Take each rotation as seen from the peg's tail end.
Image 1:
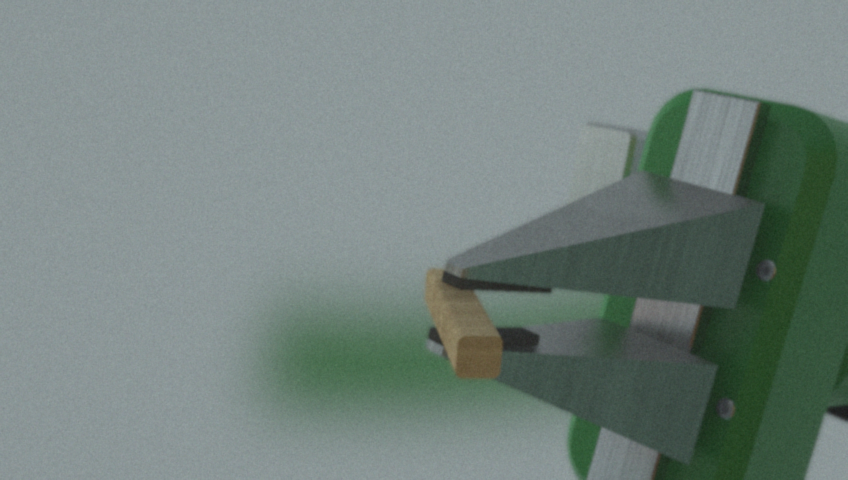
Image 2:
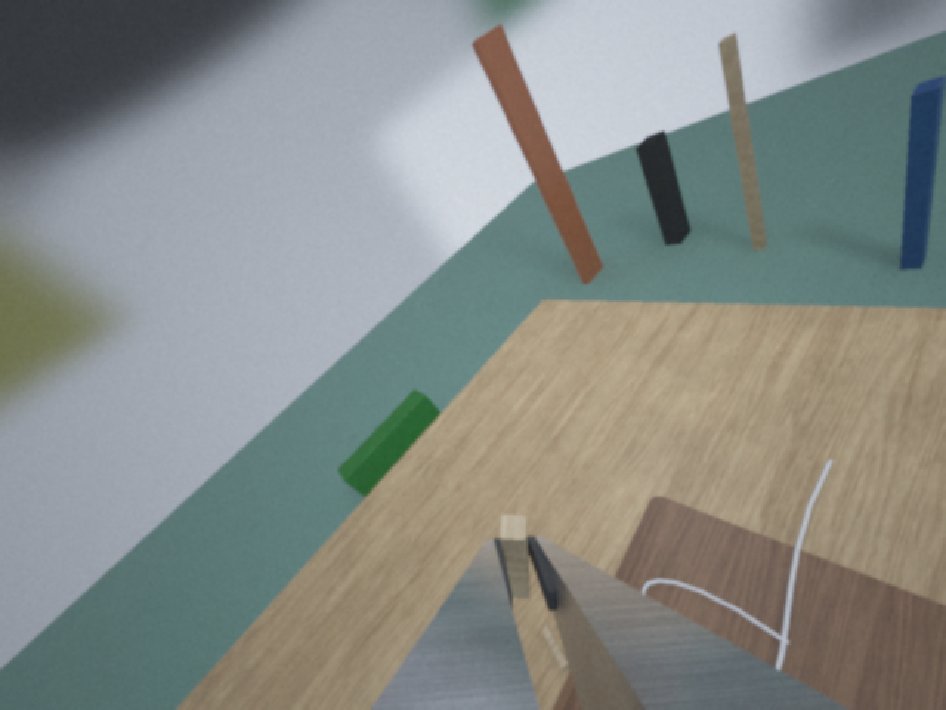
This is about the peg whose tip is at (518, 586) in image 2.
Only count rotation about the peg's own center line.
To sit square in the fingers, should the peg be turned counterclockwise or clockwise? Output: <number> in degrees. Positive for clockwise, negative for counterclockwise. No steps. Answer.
-11
